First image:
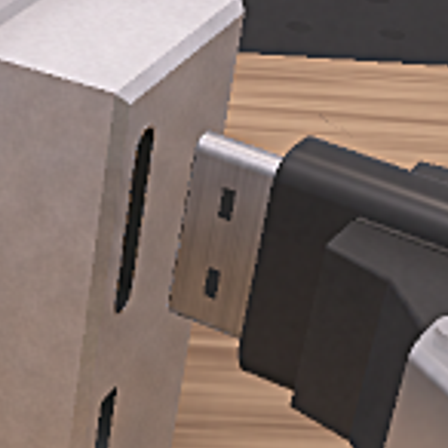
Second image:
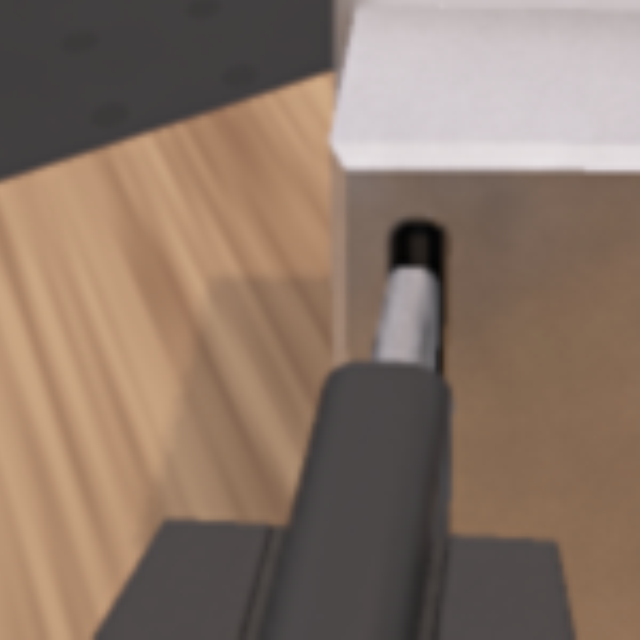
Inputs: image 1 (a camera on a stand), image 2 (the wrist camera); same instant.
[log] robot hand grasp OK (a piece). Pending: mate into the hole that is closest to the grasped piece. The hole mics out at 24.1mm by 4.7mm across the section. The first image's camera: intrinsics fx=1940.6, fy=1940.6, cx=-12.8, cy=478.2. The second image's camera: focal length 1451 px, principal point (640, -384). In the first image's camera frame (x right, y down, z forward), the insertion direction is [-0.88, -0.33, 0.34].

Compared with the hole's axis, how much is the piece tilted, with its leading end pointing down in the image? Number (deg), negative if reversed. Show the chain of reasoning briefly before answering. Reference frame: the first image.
Leading end at (188, 223)
10 mm back along its center line: (265, 252)
If it were straight, that would be at (267, 248)
The difference has a component of 4.5 px down in the image
At about 8.85 px/mm, that's 4.5 / 8.85 = 0.5 mm
Its tail end leans asin(0.5 / 10) = 3° that way, so its leading end points up in the image
Answer: -3
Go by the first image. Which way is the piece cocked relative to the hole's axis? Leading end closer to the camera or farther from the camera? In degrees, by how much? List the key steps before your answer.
Leading end at (188, 223)
10 mm back along its center line: (265, 252)
If it were straight, that would be at (267, 248)
The difference has a component of 1.3 px closer to the camera
At about 2.21 px/mm, that's 1.3 / 2.21 = 0.6 mm
Its tail end leans asin(0.6 / 10) = 3° that way, so its leading end points farther from the camera
Answer: 3 degrees farther
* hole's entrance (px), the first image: (133, 222)
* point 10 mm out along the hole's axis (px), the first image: (211, 247)
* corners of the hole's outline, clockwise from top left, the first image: (138, 136), (155, 122), (129, 301), (113, 317)
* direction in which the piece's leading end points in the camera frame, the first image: [-0.84, -0.38, 0.39]
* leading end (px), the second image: (411, 375)
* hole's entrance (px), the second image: (417, 329)
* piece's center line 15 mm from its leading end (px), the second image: (378, 551)
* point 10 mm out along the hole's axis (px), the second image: (407, 429)
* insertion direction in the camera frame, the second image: [-0.06, -0.35, 0.94]
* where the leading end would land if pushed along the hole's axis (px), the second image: (417, 310)
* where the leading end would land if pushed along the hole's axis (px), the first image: (135, 206)
